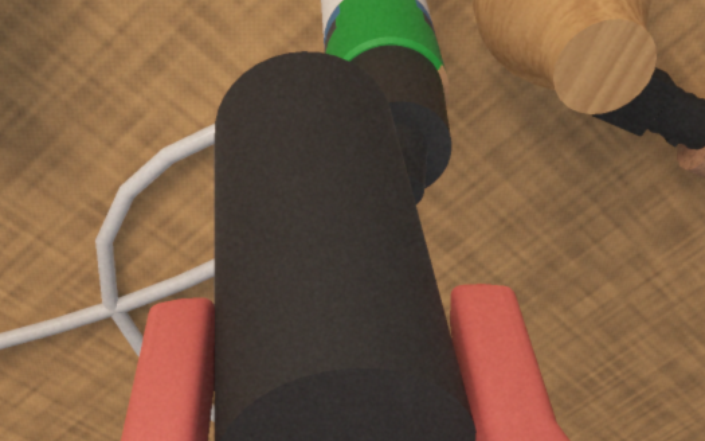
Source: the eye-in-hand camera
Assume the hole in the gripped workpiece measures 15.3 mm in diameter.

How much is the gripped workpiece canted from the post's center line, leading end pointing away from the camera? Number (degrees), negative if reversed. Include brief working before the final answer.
Leading end at [304, 132]
30 mm back along its center line: [328, 315]
If it were straight, that would be at [308, 306]
The difference has a component of 11.6 px further from the camera
At about 9.32 px/mm, that's 11.6 / 9.32 = 1.2 mm
Its rear end leans asin(1.2 / 30) = 2° that way, so its leading end points nearer to the camera
Final answer: -2
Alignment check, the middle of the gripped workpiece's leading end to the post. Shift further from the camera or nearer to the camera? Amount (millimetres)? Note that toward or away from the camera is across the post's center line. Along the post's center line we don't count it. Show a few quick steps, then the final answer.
Leading end at [304, 132], post at [405, 192]
Gap along the axis ≈ 2.4 mm
Pushed straight on, it lands at [304, 121]
Its miss has a component of 80.8 px nearer to the camera
Scale that way ≈ 7.79 px/mm
Offset = 80.8 / 7.79 = 10.4 mm
Final answer: further, 10.4 mm
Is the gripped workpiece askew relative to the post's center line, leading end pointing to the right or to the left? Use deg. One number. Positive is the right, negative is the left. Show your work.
Leading end at [304, 132]
30 mm back along its center line: [328, 315]
If it were straight, that would be at [308, 306]
The difference has a component of 18.3 px to the right
At about 11.88 px/mm, that's 18.3 / 11.88 = 1.5 mm
Its rear end leans asin(1.5 / 30) = 3° that way, so its leading end points to the left
Final answer: -3
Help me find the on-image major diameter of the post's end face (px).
38 px
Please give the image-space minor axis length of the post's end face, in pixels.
32 px
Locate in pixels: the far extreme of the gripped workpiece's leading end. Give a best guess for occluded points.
[314, 205]
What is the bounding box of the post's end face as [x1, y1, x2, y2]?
[386, 175, 424, 208]
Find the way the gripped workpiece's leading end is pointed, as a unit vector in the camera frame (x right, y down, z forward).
[-0.11, -0.64, 0.76]
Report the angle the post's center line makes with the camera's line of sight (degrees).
32 deg
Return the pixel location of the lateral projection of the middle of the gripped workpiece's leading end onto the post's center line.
[407, 203]
